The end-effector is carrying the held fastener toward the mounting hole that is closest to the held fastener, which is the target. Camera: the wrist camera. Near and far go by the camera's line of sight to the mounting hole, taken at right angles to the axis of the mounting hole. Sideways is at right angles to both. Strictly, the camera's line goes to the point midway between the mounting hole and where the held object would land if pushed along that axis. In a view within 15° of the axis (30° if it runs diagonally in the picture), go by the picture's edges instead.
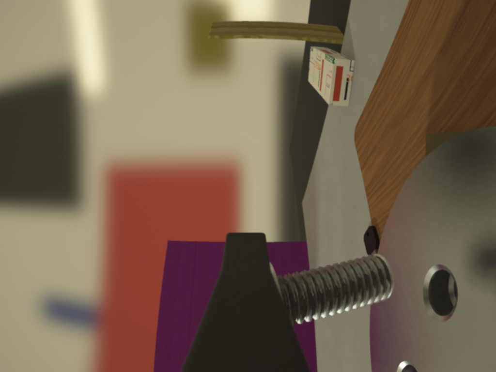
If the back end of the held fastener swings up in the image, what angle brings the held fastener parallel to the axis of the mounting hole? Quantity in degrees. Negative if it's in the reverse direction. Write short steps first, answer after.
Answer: Tip at (381, 276)
30 mm back along its center line: (294, 298)
If it were straight, that would be at (291, 283)
The difference has a component of 15.9 px down in the image
At about 3.32 px/mm, that's 15.9 / 3.32 = 4.8 mm
Its back end leans asin(4.8 / 30) = 9° that way, so its tip points up in the image
Answer: 9
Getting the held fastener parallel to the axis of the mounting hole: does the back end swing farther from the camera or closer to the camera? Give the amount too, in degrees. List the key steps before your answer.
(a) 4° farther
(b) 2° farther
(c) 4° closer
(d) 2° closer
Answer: If it were straight, the held fastener would be seen about 63° from end-on
It's seen about 59° from end-on
Its back end leans 63 - 59 = 4° closer to the camera, so its tip points farther from the camera
Answer: a
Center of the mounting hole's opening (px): (439, 293)
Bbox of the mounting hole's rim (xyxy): [425, 270, 454, 316]
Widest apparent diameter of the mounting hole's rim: 47 px
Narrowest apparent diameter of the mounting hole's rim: 28 px
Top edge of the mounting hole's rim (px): (436, 270)
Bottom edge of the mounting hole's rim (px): (440, 316)
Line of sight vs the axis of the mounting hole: 51°
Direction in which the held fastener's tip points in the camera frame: [0.99, -0.12, 0.13]
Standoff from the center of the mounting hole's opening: 24.1 mm
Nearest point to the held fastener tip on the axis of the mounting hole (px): (382, 303)
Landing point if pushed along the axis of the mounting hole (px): (437, 268)
